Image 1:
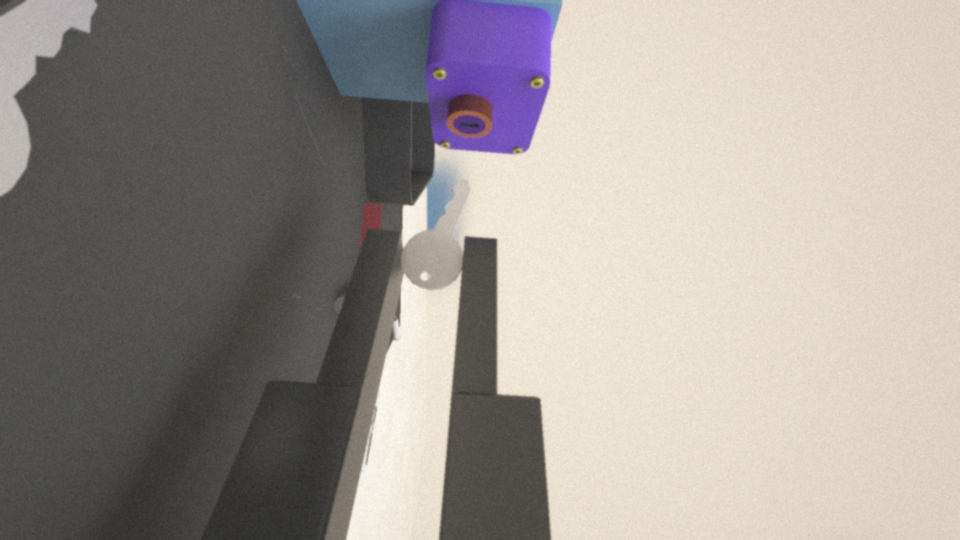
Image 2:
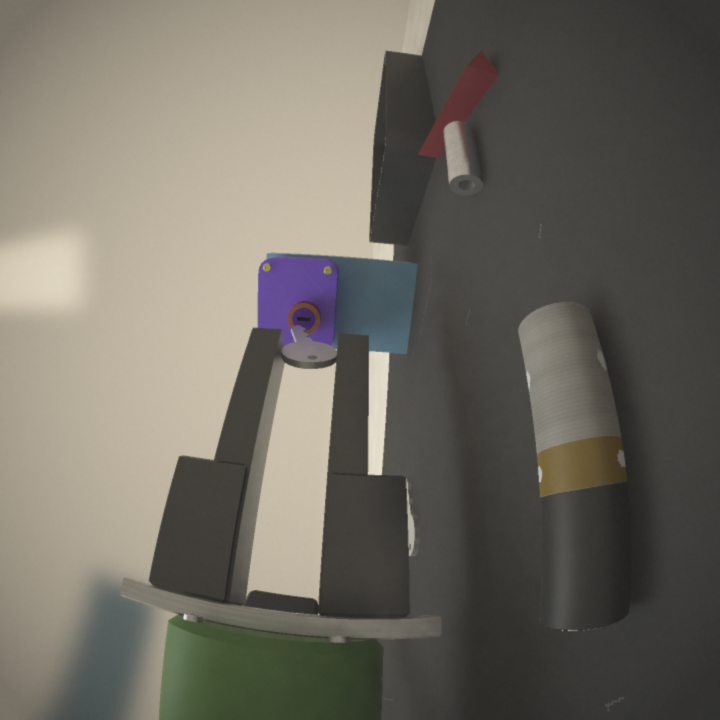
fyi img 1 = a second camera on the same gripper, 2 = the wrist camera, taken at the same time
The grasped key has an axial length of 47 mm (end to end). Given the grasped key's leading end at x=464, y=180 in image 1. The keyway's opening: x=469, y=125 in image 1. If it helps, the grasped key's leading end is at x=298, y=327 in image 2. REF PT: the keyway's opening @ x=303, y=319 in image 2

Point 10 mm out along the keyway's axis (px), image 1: x=467, y=146
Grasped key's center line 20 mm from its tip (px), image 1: x=446, y=223
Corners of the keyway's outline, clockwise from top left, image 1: x=459, y=122, x=479, y=124, x=478, y=127, x=459, y=125
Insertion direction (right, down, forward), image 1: [0.06, -0.98, 0.21]
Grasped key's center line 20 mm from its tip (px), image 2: x=303, y=341
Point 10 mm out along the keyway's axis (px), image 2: x=301, y=323
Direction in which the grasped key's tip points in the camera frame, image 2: [-0.27, -0.41, 0.87]
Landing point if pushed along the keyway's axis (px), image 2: x=304, y=317
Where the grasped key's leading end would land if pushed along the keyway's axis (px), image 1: x=468, y=126

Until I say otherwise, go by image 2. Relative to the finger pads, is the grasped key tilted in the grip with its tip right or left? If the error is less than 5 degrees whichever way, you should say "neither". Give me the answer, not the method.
Left

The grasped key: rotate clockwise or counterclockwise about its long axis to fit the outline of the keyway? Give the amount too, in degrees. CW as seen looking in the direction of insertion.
0 degrees

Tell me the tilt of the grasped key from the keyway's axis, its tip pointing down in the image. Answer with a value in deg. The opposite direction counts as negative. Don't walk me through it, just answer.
-5

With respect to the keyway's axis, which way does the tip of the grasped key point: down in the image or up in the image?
Up

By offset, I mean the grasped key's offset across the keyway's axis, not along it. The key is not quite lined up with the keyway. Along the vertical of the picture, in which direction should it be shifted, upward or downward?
Downward

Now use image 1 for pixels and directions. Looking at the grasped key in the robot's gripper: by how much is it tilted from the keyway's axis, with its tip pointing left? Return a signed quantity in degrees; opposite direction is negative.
-16
